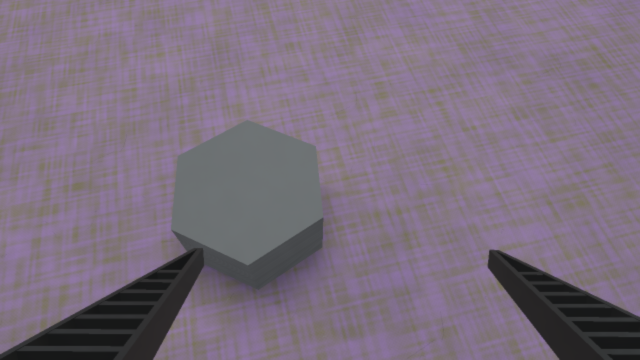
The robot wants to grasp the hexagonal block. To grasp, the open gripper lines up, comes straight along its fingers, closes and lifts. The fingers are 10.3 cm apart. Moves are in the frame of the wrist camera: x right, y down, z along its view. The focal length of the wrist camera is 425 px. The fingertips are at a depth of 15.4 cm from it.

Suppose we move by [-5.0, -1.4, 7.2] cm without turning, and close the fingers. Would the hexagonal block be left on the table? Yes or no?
No

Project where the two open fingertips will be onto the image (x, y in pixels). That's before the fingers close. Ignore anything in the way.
[146, 205] and [340, 206]
